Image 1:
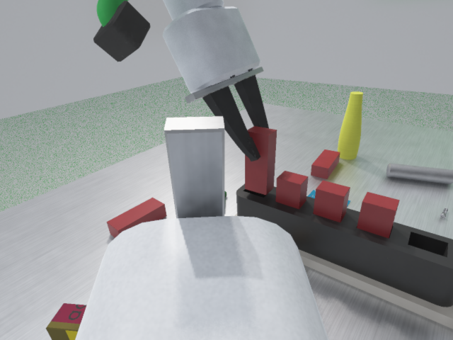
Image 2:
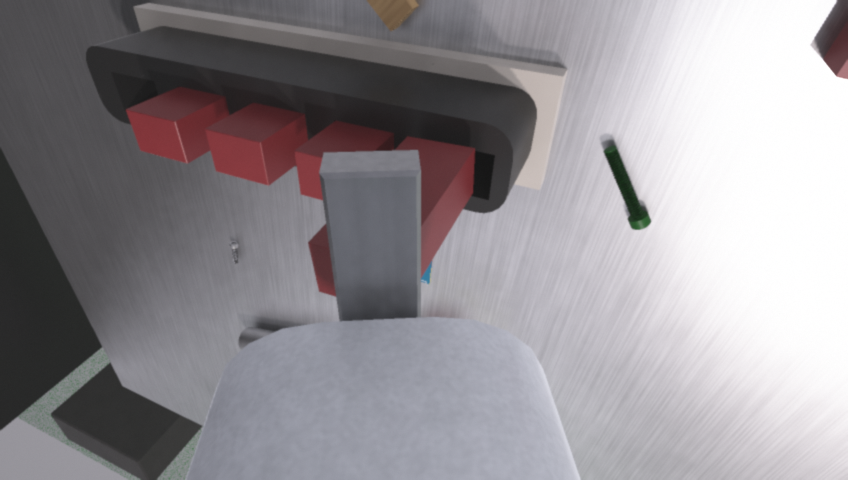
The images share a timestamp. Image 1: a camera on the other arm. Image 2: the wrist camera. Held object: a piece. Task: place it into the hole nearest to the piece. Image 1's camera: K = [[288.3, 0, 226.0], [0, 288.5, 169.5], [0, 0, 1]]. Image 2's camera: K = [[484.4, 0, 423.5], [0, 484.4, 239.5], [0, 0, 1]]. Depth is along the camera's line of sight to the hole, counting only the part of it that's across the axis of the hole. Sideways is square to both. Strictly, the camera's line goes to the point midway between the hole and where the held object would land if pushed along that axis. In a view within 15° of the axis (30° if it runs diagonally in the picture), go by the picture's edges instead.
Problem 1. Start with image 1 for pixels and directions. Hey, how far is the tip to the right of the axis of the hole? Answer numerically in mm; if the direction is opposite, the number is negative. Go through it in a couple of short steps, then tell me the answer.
Tip at x=259, y=188, hole at x=257, y=190
Gap along the axis ≈ 6.6 mm
Pushed straight in, it lands at x=259, y=193
Its miss has a component of 1.9 px to the right
Scale that way ≈ 0.87 px/mm
Offset = 1.9 / 0.87 = 2.2 mm
=> 2.2

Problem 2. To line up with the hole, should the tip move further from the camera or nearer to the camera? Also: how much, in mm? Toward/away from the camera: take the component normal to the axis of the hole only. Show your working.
Image 1: tip at x=259, y=188, hole at x=257, y=190
Image 2: tip at x=440, y=164, hole at x=458, y=170
Let g be the gap along the axis, d the offset away from image 1's camera, and s the offset to the right in image 1
s ≈ 2.1 mm
In image 1 it looks 2.1 mm out along the axis: 0.85 g + 0.53 d = 2.1
In image 2 it looks -6.8 mm across the axis (right is positive): 0.84 d - 0.54 s = -6.8
Solving: g = 6.7 mm, d = -6.7 mm
=> 6.7 mm further

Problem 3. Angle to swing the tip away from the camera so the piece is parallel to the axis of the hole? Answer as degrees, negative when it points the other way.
2

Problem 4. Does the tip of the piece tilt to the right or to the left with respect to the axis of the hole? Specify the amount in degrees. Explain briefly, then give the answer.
Tip at x=259, y=188
50 mm back along its center line: x=260, y=147
If it were straight, that would be at x=259, y=147
The difference has a component of 1.1 px to the right
At about 0.95 px/mm, that's 1.1 / 0.95 = 1.2 mm
Its back end leans asin(1.2 / 50) = 1° that way, so its tip points to the left
=> 1° left

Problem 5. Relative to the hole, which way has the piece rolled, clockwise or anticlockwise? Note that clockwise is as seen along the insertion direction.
anticlockwise

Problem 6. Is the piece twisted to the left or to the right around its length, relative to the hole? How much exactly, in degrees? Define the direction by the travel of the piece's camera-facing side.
3° right

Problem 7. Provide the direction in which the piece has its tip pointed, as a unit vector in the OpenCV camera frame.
[0.02, 0.90, 0.43]

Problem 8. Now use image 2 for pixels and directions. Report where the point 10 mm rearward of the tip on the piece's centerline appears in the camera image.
x=430, y=177

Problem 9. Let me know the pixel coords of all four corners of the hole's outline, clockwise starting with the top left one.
x=426, y=140, x=495, y=155, x=488, y=200, x=425, y=184

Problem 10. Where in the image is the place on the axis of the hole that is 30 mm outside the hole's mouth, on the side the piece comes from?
x=430, y=208

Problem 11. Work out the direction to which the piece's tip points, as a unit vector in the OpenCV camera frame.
[0.39, -0.59, 0.71]

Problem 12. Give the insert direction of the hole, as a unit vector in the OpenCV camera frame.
[0.38, -0.55, 0.74]

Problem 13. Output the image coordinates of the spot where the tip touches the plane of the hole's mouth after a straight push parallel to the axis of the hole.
x=446, y=157
